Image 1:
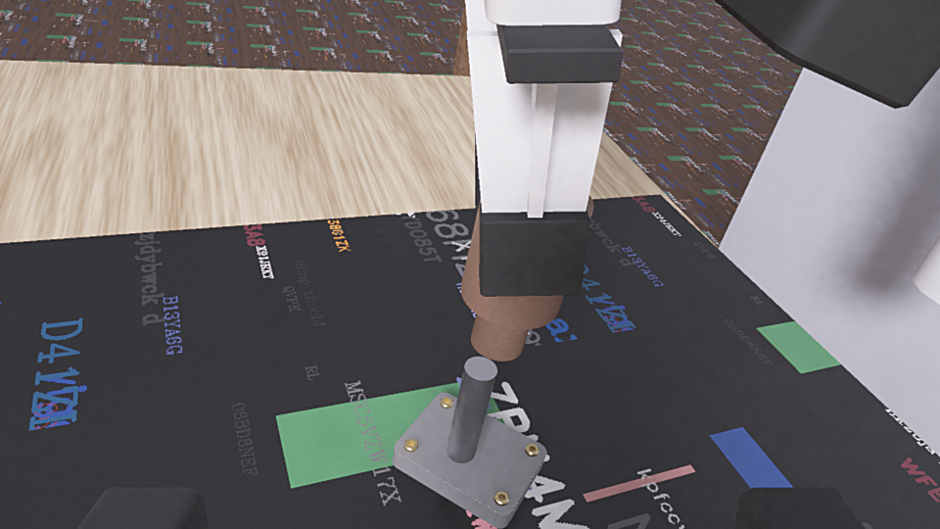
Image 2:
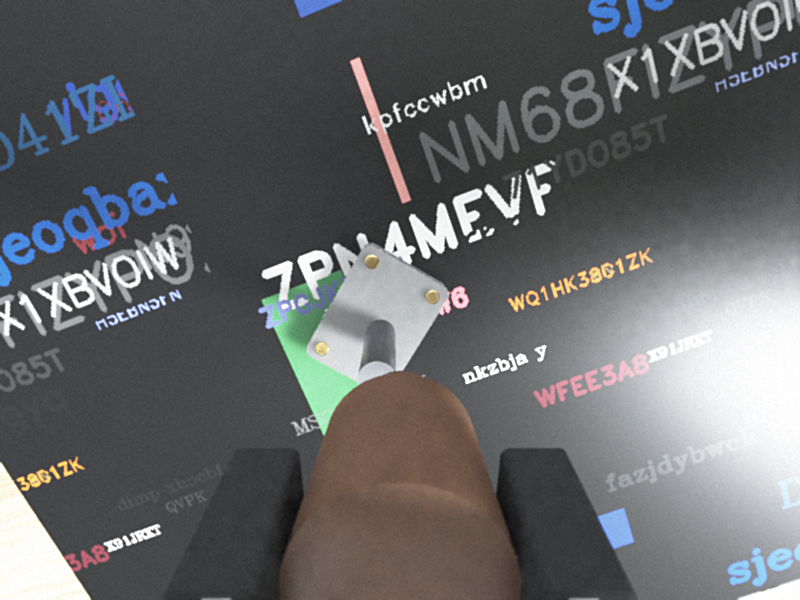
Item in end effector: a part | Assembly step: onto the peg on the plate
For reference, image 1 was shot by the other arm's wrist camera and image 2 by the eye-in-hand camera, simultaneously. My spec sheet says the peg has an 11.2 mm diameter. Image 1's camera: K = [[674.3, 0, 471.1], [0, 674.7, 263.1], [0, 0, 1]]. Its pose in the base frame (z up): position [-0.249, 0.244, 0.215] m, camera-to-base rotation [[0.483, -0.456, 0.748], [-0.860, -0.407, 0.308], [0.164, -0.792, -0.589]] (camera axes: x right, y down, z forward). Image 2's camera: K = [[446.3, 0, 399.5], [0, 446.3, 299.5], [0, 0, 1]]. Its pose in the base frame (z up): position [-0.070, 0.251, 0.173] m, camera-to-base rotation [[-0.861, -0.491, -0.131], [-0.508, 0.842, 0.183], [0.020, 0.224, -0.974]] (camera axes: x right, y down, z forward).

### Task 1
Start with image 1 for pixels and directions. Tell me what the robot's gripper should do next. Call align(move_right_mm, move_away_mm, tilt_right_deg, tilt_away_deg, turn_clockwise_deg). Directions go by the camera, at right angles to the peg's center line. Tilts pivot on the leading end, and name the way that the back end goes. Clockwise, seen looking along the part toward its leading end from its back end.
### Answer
align(-3.0, 5.7, -1, -1, 0)
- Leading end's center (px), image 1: x=496, y=342
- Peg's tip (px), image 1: x=481, y=368
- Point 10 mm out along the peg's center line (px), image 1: x=486, y=347
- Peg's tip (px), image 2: x=377, y=379
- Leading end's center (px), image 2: x=399, y=402
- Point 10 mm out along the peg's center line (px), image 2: x=376, y=395
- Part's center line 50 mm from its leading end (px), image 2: x=399, y=559
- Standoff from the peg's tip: 18 mm
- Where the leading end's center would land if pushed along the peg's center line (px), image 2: x=398, y=374
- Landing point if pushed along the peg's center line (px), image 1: x=486, y=382
